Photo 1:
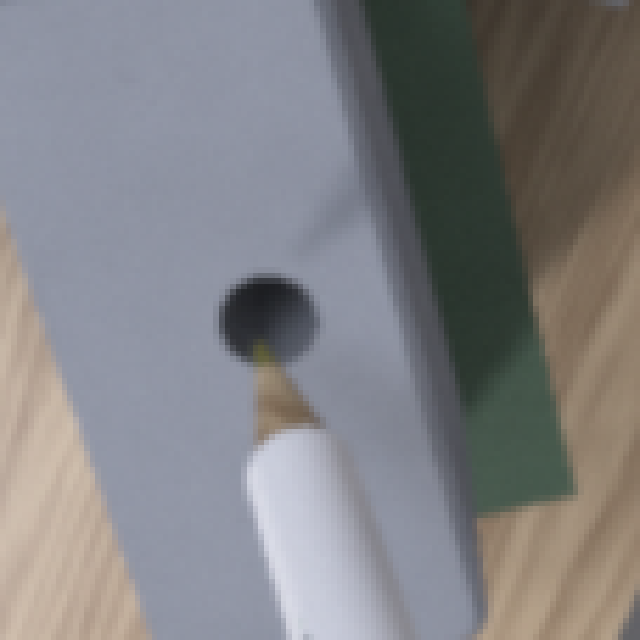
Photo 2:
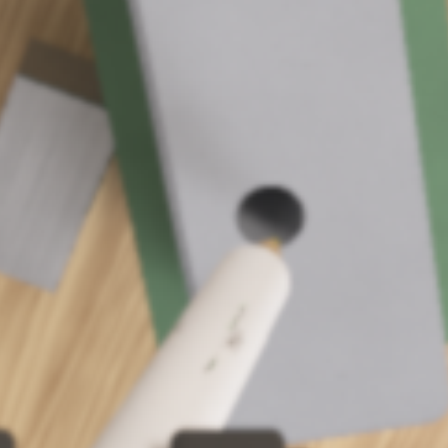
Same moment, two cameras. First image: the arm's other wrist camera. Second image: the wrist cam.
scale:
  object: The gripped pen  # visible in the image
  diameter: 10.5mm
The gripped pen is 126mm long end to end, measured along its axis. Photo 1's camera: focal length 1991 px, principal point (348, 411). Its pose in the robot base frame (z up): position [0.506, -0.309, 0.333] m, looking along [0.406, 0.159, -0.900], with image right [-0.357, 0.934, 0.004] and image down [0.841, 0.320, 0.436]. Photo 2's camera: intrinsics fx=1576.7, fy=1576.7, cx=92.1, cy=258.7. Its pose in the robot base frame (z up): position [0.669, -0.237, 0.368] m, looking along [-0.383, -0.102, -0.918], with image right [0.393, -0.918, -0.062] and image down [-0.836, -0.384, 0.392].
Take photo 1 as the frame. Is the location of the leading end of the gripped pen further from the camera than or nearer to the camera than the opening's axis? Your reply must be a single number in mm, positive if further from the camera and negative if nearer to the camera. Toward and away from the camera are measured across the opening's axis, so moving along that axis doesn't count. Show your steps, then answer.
Photo 1: leading end at (261, 347), opening at (268, 321)
Photo 2: leading end at (275, 241), opening at (270, 217)
Let g be the gap along the axis, d the offset away from photo 1's camera, and s the offset to the right in photo 1
s ≈ -0.5 mm
In photo 1 it looks 2.7 mm out along the axis: 0.4 g + 0.92 d = 2.7
In photo 2 it looks 3.8 mm out along the axis: 0.37 g - 0.89 d - 0.26 s = 3.8
Solving: g = 8.3 mm, d = -0.7 mm
So: -0.7

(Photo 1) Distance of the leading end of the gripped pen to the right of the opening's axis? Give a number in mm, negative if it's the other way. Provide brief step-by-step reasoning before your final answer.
Leading end at (261, 347), opening at (268, 321)
Gap along the axis ≈ 8.4 mm
Pushed straight in, it lands at (263, 316)
Its miss has a component of 4.9 px to the left
Scale that way ≈ 9.15 px/mm
Offset = 4.9 / 9.15 = 0.5 mm
So: -0.5

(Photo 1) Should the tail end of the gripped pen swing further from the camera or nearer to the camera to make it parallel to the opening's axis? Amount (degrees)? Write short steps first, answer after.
Leading end at (261, 347)
30 mm back along its center line: (313, 510)
If it were straight, that would be at (249, 478)
The difference has a component of 31.4 px further from the camera
At about 9.44 px/mm, that's 31.4 / 9.44 = 3.3 mm
Its tail end leans asin(3.3 / 30) = 6° that way, so its leading end points nearer to the camera
So: nearer, 6 deg

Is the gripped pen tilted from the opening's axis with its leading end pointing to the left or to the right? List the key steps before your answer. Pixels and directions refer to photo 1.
Leading end at (261, 347)
30 mm back along its center line: (313, 510)
If it were straight, that would be at (249, 478)
The difference has a component of 66.9 px to the right
At about 10.8 px/mm, that's 66.9 / 10.8 = 6.2 mm
Its tail end leans asin(6.2 / 30) = 12° that way, so its leading end points to the left
So: left

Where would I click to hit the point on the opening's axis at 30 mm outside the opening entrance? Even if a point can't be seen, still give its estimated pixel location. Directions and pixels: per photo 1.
(258, 444)

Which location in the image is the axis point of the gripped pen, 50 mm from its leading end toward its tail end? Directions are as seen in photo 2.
(218, 337)

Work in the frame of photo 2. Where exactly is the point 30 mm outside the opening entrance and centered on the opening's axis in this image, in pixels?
(279, 294)

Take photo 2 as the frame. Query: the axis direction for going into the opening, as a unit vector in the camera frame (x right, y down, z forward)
[0.06, -0.39, 0.92]

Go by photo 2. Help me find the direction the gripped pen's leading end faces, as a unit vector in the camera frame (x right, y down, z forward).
[0.25, -0.25, 0.94]

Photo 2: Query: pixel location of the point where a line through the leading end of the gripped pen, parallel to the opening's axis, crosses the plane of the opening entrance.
(273, 221)
